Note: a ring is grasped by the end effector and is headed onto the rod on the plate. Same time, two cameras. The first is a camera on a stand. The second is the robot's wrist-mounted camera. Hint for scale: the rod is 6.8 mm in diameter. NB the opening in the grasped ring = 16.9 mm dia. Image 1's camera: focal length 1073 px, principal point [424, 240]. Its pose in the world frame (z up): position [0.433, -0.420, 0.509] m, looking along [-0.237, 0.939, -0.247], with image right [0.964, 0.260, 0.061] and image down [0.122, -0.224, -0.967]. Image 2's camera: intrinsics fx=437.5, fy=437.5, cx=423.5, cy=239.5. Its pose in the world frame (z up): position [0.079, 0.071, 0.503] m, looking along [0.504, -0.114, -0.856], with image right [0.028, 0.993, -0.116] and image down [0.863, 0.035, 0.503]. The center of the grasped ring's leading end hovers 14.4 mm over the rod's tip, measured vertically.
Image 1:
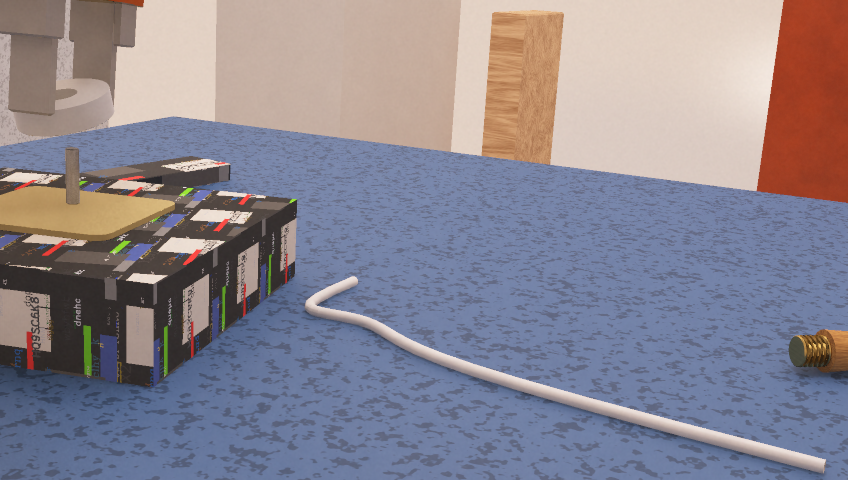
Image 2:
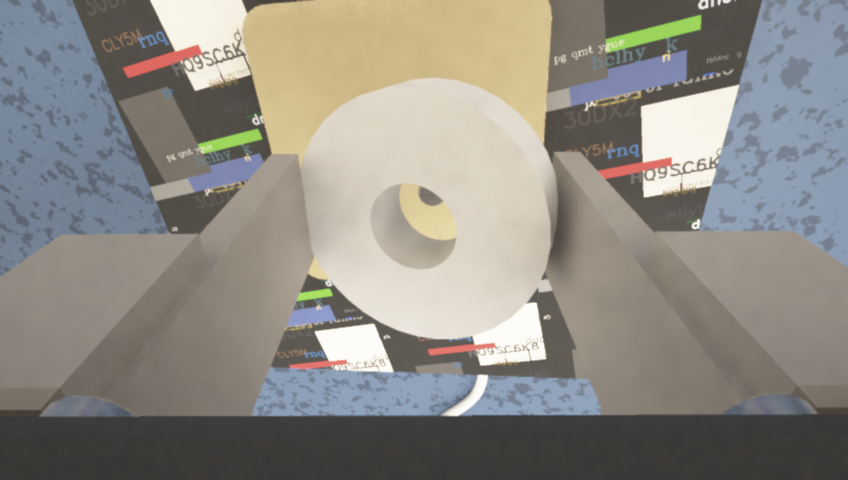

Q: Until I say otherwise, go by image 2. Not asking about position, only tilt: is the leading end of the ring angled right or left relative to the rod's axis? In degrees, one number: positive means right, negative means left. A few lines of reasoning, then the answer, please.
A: Leading end at [436, 202]
10 mm back along its center line: [418, 221]
If it were straight, that would be at [432, 225]
The difference has a component of 13.9 px left
At about 5.35 px/mm, that's 13.9 / 5.35 = 2.6 mm
Its tail end leans asin(2.6 / 10) = 15° that way, so its leading end points right
=> +15

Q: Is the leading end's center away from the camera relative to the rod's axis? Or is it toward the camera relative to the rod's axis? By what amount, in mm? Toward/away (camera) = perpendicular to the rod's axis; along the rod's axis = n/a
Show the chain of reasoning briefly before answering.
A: Image 2: leading end at [436, 202], rod at [431, 194]
Image 1: leading end at [66, 118], rod at [71, 148]
Let g be the gap along the axis, d the offset away from image 2's camera, and s the offset to the right in image 2
s ≈ 1.5 mm
In image 2 it looks 1.5 mm out along the axis: 0.42 g + 0.91 d - 0.02 s = 1.5
In image 1 it looks 15.0 mm out along the axis: 0.98 g - 0.12 d + 0.12 s = 15.0
Solving: g = 14.5 mm, d = -5.0 mm
=> toward, 5.0 mm

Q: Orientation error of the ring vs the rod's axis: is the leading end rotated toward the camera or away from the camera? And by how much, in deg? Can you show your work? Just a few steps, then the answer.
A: Leading end at [436, 202]
10 mm back along its center line: [418, 221]
If it were straight, that would be at [432, 225]
The difference has a component of 0.6 px toward the camera
At about 4.69 px/mm, that's 0.6 / 4.69 = 0.1 mm
Its tail end leans asin(0.1 / 10) = 1° that way, so its leading end points away from the camera
=> away, 1 deg

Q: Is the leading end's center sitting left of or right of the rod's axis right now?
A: right
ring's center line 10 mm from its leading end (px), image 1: [61, 100]
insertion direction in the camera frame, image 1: [-0.06, 0.97, 0.25]
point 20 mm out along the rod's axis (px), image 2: [421, 235]
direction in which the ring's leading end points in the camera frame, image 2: [0.36, -0.42, 0.83]
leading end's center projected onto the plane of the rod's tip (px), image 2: [442, 176]
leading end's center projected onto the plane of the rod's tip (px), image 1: [66, 146]

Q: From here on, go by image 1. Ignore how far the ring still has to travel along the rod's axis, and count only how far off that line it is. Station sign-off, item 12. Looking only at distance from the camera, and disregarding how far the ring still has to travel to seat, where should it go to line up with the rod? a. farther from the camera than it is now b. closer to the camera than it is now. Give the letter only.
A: b

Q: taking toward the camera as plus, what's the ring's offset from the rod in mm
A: -4.7 mm
